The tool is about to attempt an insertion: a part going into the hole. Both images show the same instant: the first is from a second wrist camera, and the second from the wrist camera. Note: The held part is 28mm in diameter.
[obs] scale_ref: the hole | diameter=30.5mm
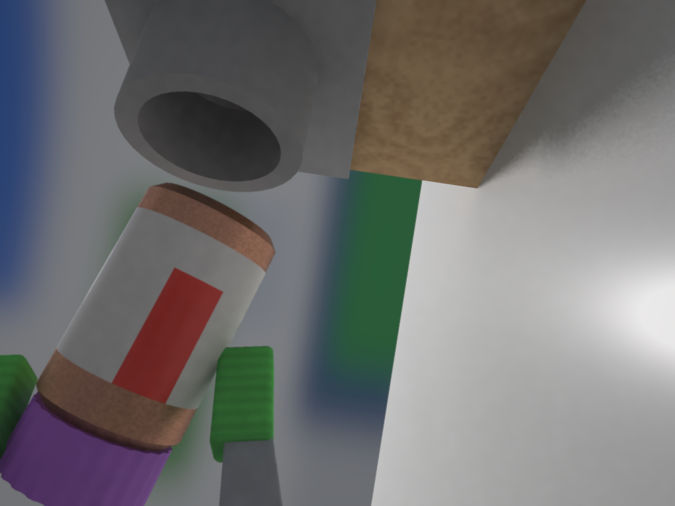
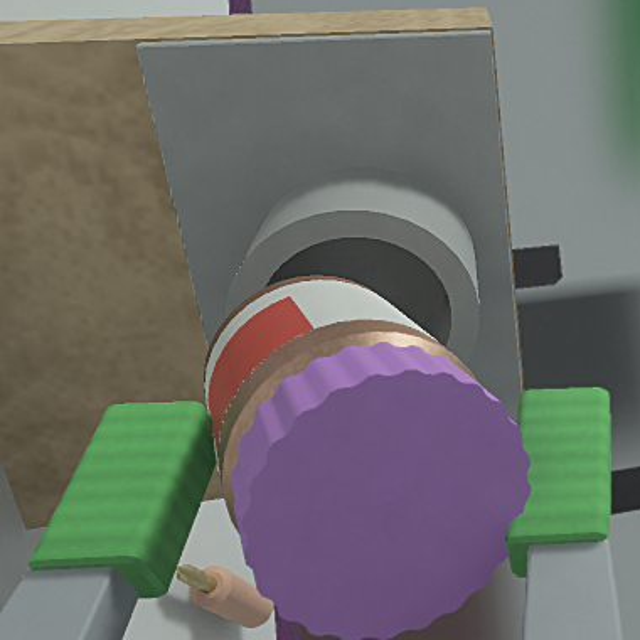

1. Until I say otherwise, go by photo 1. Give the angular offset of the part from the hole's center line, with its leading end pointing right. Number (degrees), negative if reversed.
13

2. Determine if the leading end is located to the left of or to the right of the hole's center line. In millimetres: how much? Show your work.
Leading end at (217, 213), hole at (210, 141)
Gap along the axis ≈ 16.3 mm
Pushed straight in, it lands at (234, 149)
Its miss has a component of 25.2 px right
Scale that way ≈ 4.8 px/mm
Offset = 25.2 / 4.8 = 5.2 mm
Answer: 5.2 mm right

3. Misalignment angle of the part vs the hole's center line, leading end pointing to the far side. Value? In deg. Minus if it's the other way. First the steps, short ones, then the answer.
If it were straight, the part would be seen about 63° from end-on
It's seen about 80° from end-on
Its rear end leans 80 - 63 = 17° to the far side, so its leading end points to the near side
Answer: -17

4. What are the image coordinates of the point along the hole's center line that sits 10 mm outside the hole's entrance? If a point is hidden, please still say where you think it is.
(199, 180)

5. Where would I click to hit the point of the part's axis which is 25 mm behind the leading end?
(157, 325)

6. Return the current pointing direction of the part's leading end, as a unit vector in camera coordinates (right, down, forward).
[0.42, -0.88, 0.21]

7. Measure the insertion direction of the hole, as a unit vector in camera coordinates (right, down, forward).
[0.13, -0.90, 0.42]

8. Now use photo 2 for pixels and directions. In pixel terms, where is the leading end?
(311, 365)

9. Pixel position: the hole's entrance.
(357, 320)

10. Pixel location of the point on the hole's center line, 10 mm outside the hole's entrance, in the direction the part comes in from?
(352, 349)

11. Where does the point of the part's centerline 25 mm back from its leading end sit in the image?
(340, 412)

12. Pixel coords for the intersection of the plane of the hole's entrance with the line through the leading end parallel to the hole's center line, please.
(324, 317)

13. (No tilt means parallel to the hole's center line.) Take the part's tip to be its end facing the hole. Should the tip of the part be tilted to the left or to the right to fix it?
The tip should be tilted to the right.

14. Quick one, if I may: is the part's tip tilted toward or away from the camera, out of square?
Away

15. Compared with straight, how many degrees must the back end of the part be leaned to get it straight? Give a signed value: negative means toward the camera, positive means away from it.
+17°
